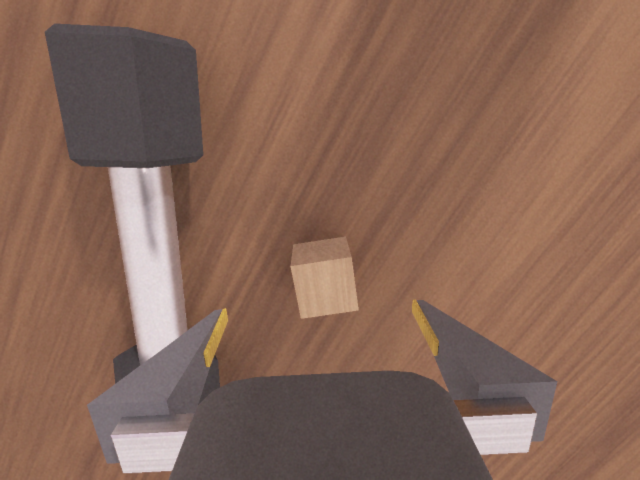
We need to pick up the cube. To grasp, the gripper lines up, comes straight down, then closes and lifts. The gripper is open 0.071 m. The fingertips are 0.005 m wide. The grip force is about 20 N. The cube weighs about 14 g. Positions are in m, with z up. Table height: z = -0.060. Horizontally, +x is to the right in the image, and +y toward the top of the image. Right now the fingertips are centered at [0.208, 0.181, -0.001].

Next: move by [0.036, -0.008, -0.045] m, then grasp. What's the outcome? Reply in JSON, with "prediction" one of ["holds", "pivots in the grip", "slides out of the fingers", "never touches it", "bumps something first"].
{"prediction": "bumps something first"}
